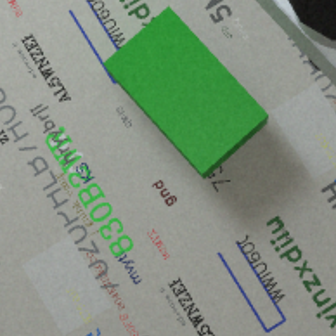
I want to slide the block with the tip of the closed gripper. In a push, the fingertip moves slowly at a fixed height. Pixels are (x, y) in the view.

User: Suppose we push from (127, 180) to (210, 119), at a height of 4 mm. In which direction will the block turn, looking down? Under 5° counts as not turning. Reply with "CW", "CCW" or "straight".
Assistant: CCW
